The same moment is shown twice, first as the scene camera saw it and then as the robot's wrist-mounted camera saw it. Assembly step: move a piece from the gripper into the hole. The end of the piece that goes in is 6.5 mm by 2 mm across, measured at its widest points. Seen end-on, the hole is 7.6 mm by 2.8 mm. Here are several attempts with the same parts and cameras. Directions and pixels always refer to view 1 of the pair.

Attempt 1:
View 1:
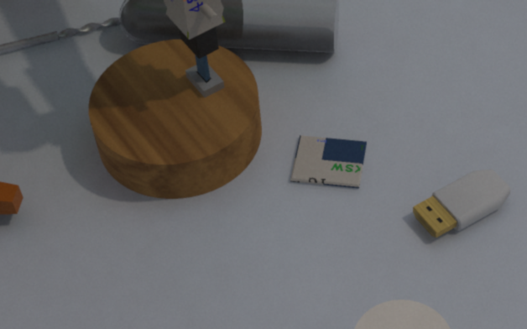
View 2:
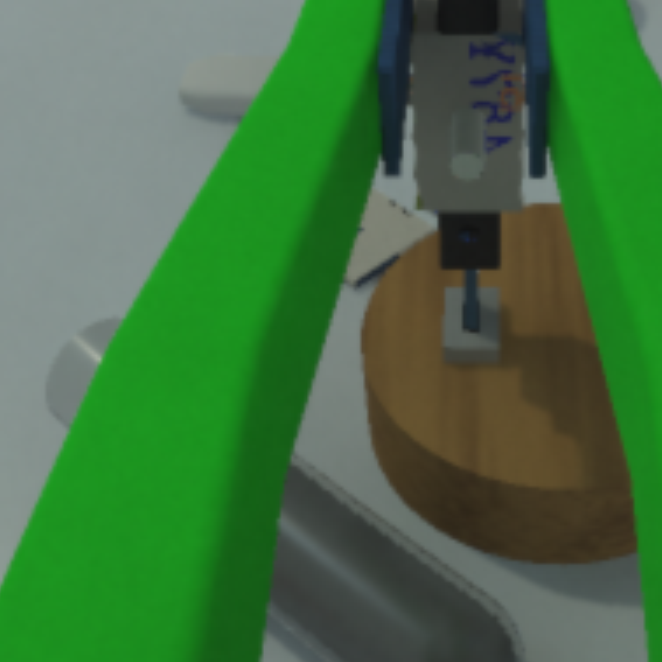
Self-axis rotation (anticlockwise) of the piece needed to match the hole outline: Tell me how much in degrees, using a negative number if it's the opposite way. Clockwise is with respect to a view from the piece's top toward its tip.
0
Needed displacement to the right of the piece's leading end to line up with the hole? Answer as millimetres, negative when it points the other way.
0.0
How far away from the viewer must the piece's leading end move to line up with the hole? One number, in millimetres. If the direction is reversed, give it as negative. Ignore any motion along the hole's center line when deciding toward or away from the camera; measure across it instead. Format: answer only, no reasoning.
0.0

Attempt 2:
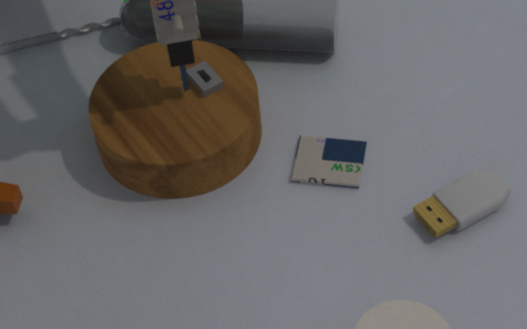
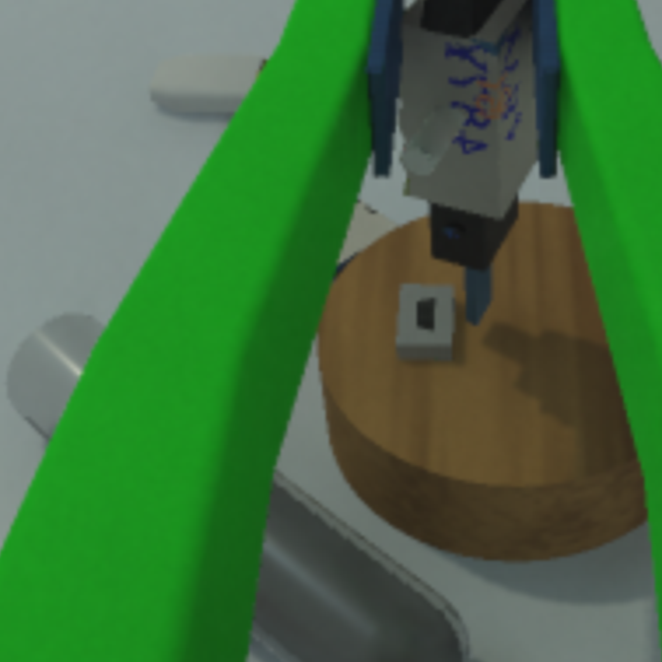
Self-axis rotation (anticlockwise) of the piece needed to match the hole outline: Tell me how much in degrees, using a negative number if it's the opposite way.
22
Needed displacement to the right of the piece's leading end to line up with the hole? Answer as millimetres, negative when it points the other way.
7.4
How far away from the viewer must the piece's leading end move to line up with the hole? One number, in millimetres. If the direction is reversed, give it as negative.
3.6

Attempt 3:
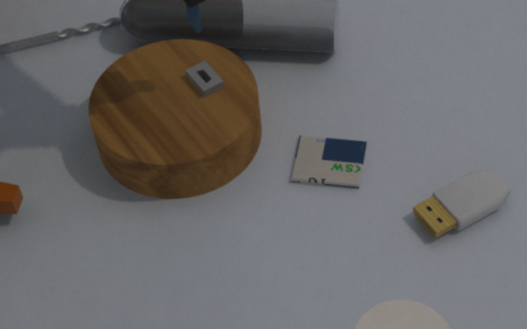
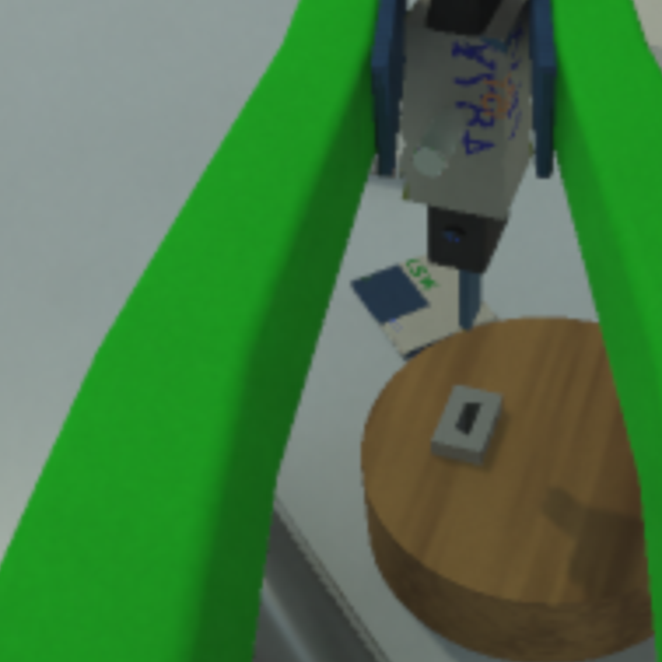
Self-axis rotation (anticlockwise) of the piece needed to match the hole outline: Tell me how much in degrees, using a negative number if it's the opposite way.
0
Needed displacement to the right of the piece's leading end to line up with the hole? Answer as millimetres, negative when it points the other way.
0.4
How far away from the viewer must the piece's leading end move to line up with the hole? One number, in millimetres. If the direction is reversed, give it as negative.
0.2

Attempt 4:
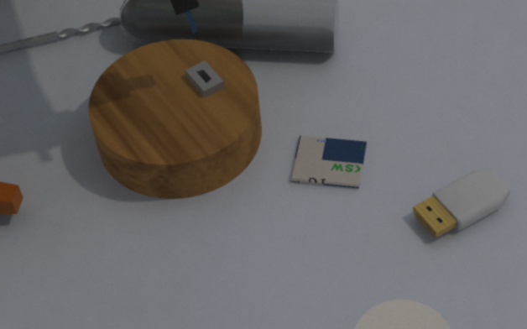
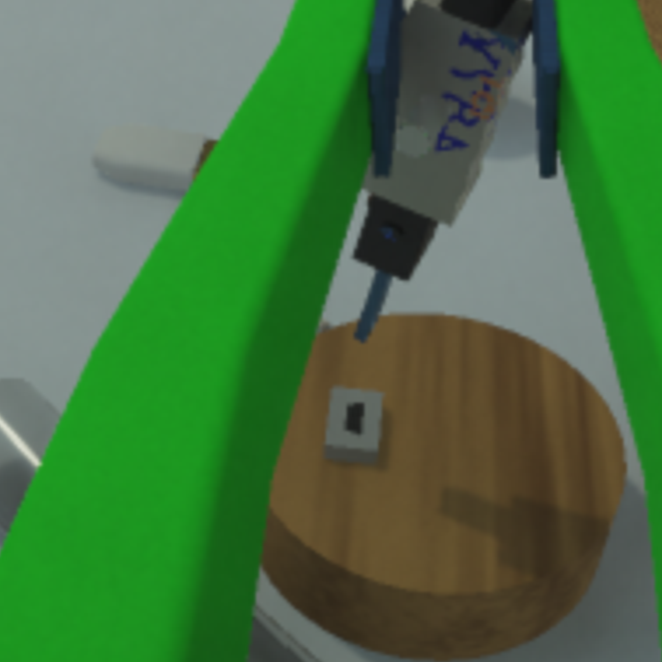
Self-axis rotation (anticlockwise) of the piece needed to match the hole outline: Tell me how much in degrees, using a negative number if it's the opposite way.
15
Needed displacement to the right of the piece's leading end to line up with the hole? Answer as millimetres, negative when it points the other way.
1.3
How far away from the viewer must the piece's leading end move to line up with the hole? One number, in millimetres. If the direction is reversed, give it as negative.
-2.5
